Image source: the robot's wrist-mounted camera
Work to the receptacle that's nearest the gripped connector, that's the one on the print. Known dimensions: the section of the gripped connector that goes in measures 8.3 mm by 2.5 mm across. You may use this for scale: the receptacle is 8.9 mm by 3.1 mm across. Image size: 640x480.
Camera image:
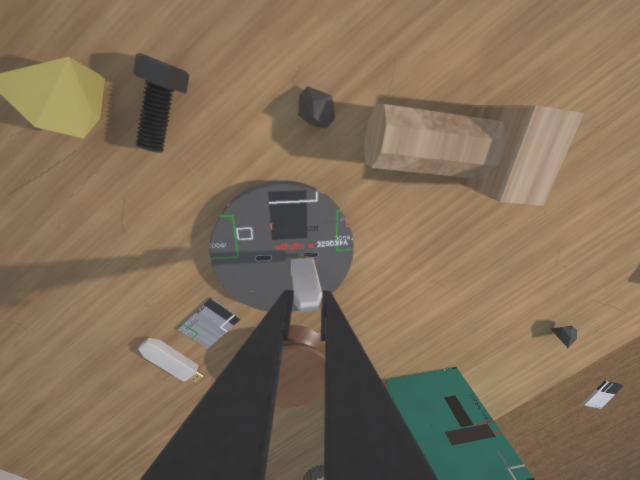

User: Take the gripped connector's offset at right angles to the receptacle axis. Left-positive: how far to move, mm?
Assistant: -5.8 mm
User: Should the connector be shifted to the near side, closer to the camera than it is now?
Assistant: No
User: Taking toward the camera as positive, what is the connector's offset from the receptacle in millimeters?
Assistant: 1.2 mm
